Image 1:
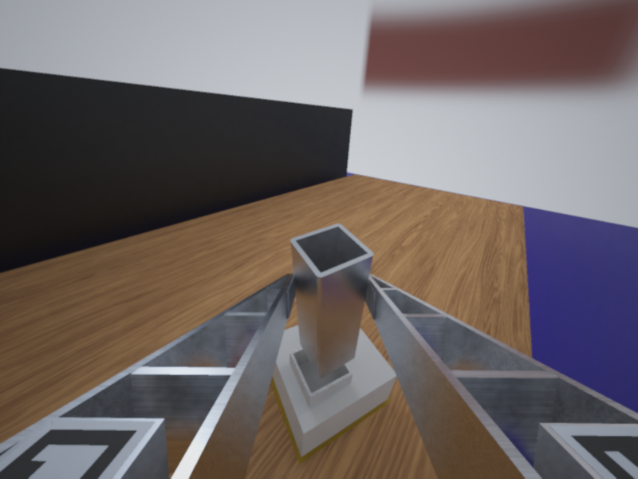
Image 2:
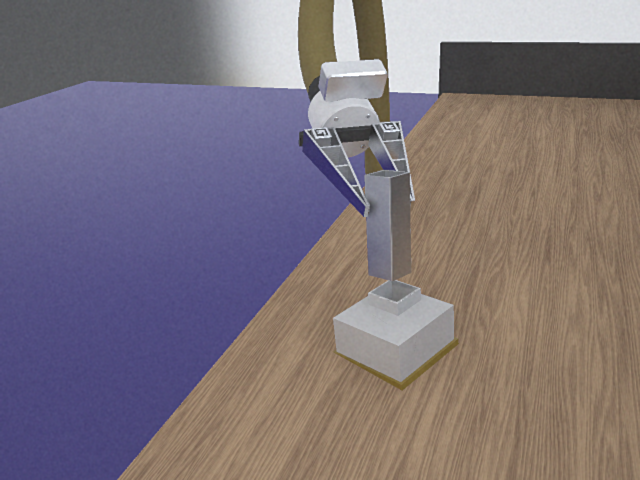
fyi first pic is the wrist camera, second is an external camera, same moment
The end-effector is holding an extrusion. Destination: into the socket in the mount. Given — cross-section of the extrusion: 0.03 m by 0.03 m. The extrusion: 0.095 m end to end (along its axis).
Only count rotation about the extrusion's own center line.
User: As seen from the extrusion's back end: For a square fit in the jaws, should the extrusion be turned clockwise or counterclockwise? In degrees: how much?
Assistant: clockwise, 30°

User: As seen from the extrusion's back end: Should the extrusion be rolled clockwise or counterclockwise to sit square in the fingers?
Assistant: clockwise

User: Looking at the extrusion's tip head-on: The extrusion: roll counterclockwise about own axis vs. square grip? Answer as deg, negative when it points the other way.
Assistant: -30
